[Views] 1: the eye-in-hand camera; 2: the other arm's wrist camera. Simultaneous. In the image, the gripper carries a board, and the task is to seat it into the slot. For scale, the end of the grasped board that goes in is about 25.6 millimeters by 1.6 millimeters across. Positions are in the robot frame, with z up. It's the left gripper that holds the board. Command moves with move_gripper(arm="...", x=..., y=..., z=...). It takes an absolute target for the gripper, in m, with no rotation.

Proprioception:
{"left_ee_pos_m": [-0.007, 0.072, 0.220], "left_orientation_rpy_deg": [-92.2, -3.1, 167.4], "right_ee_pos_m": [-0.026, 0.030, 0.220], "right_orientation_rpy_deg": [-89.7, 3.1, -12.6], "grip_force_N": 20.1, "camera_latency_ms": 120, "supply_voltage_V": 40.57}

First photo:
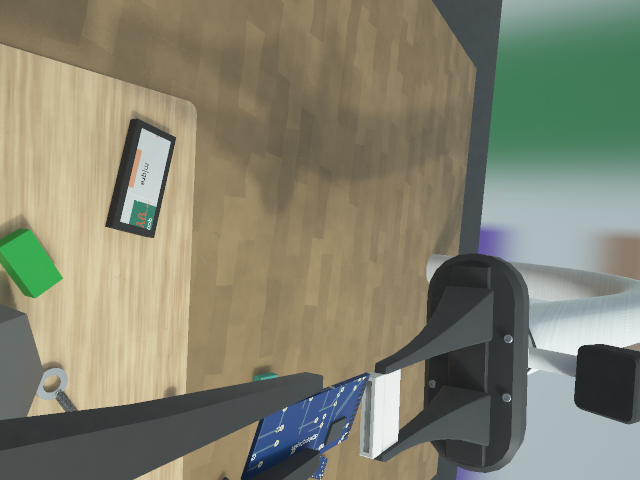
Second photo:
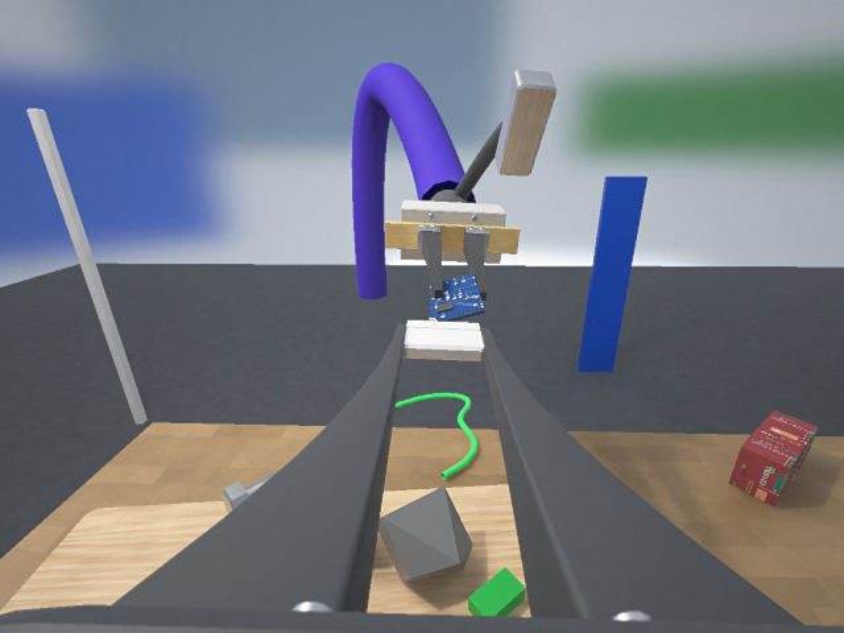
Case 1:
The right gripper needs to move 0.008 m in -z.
move_gripper(arm="right", x=-0.026, y=0.030, z=0.212)
